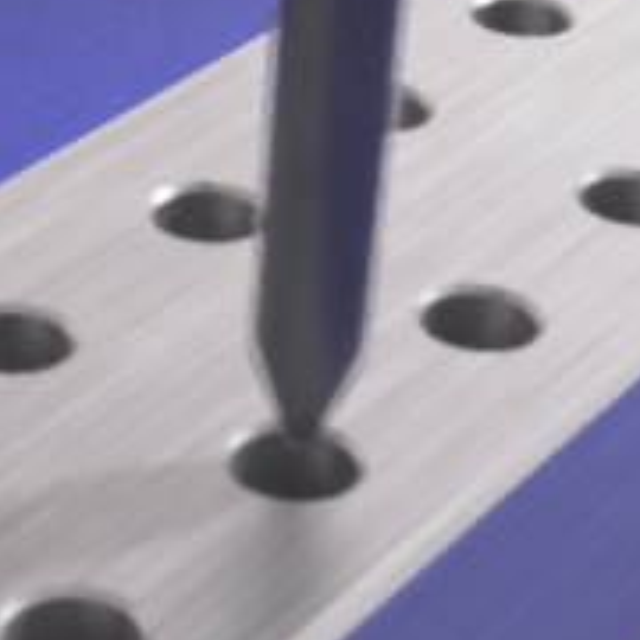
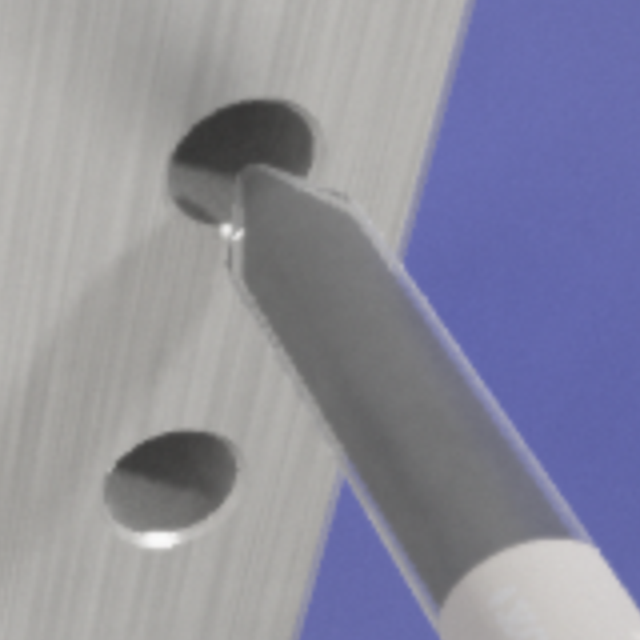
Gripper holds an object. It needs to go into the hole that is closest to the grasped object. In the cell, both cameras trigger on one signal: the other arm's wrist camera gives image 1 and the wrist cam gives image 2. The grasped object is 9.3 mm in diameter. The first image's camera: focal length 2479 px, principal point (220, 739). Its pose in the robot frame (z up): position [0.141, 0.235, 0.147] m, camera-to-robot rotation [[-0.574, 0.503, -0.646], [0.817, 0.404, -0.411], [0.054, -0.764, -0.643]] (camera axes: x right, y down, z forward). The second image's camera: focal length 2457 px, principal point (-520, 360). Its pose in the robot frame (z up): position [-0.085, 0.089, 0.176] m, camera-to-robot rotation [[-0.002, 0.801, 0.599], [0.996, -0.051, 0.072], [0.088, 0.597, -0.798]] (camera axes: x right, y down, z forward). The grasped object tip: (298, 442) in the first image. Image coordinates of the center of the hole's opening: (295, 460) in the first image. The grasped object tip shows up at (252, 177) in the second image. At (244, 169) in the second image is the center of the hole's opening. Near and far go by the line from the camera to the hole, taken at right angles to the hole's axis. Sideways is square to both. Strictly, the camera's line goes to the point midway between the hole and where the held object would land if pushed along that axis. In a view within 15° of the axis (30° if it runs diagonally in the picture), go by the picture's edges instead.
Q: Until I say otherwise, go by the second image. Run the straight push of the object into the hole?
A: Yes. It's lined up and straight, so slide it straight in.
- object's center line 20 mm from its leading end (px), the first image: (320, 210)
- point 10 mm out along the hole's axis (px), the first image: (305, 347)
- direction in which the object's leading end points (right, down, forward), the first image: [-0.06, 0.75, 0.66]
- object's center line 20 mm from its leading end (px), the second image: (368, 358)
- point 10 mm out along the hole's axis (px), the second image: (296, 253)
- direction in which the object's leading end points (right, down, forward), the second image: [-0.10, -0.61, 0.79]
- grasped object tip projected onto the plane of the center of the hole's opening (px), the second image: (245, 166)
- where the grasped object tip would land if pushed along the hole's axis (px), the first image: (297, 458)
